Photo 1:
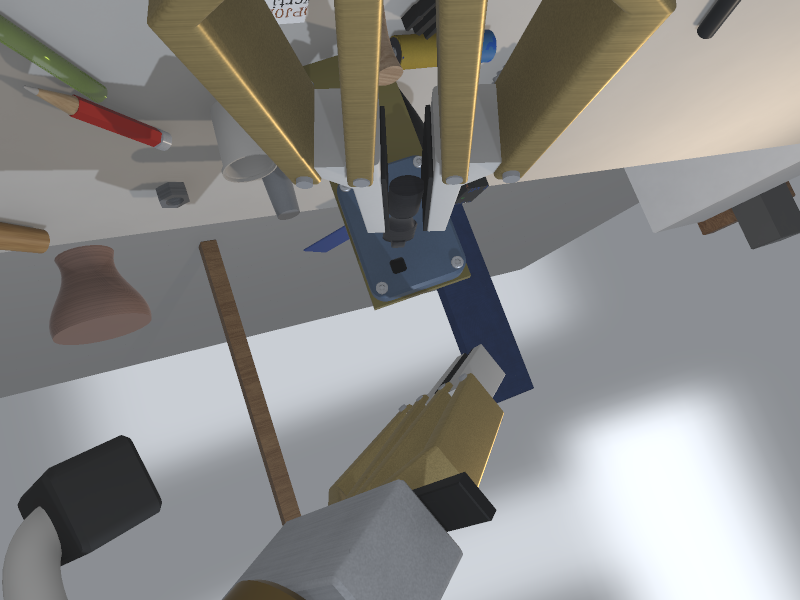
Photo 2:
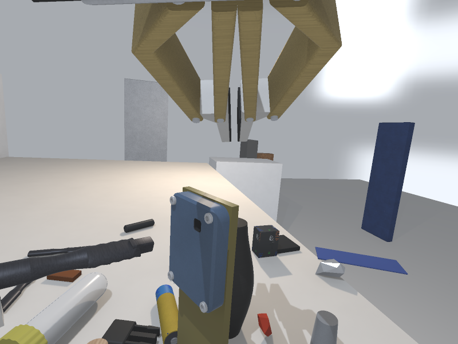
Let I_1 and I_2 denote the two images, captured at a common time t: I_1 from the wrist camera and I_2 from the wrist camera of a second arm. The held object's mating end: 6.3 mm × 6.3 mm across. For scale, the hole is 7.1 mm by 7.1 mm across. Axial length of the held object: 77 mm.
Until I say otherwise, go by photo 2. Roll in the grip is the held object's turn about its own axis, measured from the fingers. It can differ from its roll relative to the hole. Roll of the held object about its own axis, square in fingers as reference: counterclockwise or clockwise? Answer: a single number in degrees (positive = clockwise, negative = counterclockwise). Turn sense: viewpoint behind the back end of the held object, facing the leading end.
-2
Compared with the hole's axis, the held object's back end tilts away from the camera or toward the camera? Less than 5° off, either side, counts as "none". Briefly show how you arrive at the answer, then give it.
If it were straight, the held object would be seen about 68° from end-on
It's seen about 66° from end-on
Its back end leans 68 - 66 = 2° toward the camera, so its leading end points away from the camera
Final answer: none
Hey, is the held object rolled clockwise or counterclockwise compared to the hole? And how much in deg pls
Clockwise, 16°
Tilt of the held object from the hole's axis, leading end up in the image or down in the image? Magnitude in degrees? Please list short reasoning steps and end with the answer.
Leading end at (151, 243)
50 mm back along its center line: (31, 269)
If it were straight, that would be at (31, 276)
The difference has a component of 7.4 px up in the image
At about 2.59 px/mm, that's 7.4 / 2.59 = 2.9 mm
Its back end leans asin(2.9 / 50) = 3° that way, so its leading end points down in the image
Final answer: Down, 3°
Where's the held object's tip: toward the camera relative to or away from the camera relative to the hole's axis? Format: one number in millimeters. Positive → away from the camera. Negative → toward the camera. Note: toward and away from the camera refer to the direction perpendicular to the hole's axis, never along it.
+2.4
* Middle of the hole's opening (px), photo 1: (398, 265)
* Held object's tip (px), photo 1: (397, 241)
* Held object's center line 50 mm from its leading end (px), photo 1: (403, 209)
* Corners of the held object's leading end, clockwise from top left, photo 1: (390, 234), (403, 234), (404, 247), (391, 248)
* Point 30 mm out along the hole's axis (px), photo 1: (399, 249)
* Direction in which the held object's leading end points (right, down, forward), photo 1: [-0.03, 0.12, 0.99]
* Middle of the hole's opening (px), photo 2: (197, 225)
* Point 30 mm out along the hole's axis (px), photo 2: (150, 237)
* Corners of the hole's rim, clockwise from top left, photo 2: (194, 218), (201, 221), (200, 232), (193, 228)
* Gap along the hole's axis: 29.5 mm
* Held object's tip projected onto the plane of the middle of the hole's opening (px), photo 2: (196, 231)
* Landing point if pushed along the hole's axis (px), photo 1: (396, 257)
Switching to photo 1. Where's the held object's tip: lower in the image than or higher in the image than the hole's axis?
Higher
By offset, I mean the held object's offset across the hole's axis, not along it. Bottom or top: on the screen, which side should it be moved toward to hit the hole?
bottom
